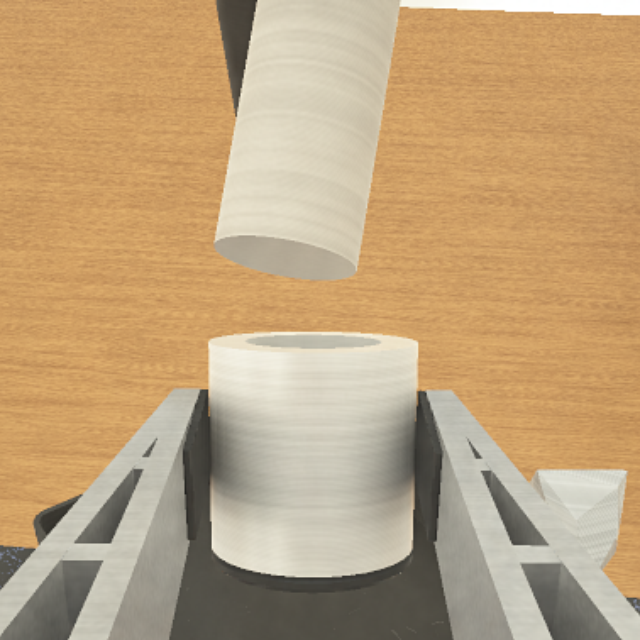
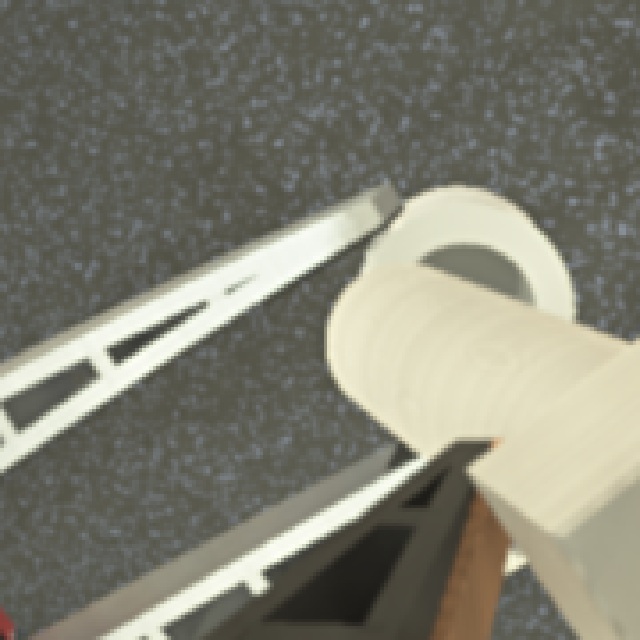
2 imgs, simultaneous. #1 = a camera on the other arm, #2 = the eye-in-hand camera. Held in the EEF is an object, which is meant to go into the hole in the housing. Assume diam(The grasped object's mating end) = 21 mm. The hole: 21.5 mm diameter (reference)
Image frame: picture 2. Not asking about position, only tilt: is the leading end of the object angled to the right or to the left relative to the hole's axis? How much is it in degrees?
18.2° left
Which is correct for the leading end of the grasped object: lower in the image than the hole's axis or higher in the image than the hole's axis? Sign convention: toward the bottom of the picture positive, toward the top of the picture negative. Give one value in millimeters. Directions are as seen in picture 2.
1
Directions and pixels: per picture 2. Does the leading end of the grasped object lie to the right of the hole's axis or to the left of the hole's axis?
left
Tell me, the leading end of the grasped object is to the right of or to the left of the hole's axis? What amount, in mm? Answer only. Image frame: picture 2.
9 mm left
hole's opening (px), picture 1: [313, 341]
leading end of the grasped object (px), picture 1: [285, 259]
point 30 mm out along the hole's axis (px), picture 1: [314, 142]
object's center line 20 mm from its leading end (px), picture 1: [307, 128]
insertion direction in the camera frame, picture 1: [-0.01, 0.98, 0.19]
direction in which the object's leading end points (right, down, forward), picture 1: [-0.16, 0.98, -0.09]
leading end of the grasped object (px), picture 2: [400, 338]
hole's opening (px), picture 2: [464, 315]
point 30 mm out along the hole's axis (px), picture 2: [474, 358]
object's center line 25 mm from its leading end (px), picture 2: [464, 375]
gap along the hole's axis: 13 mm
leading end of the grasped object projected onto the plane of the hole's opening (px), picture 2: [401, 321]
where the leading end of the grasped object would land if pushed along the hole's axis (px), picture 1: [285, 346]
